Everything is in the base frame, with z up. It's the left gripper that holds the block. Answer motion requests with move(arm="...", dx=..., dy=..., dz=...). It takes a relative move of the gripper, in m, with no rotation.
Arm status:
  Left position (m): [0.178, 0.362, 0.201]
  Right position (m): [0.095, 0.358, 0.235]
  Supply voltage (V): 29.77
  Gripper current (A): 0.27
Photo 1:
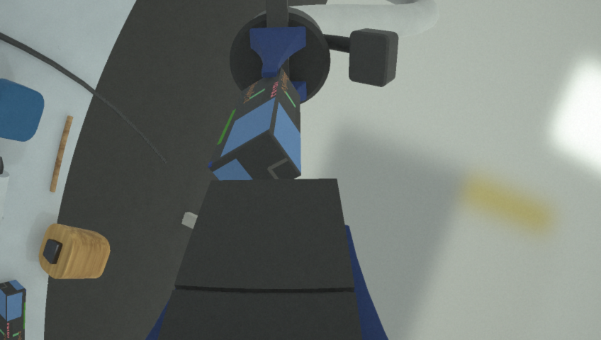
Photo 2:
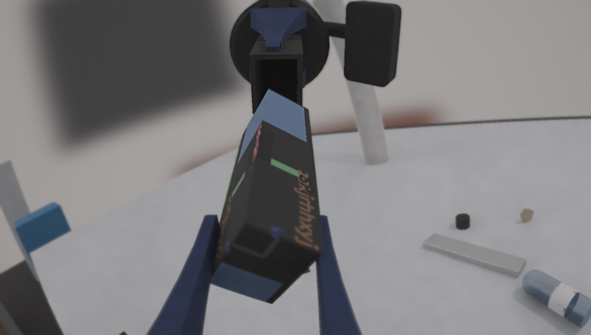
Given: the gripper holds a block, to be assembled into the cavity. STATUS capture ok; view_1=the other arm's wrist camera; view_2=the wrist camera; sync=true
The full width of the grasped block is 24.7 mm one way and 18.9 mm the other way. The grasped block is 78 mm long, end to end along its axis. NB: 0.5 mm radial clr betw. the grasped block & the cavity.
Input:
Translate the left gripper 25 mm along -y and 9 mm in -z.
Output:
move(arm="left", dx=0.000, dy=-0.025, dz=-0.009)
